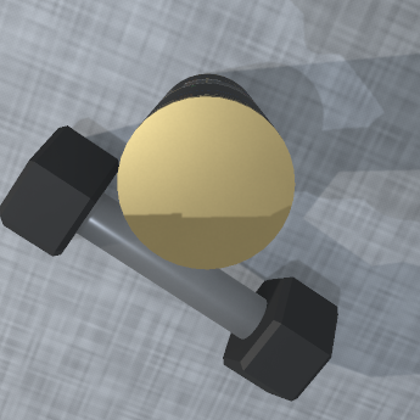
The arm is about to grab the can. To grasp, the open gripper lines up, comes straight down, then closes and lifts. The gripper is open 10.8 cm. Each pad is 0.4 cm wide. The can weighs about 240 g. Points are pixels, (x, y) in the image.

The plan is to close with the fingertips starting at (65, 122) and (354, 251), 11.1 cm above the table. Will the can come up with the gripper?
Yes
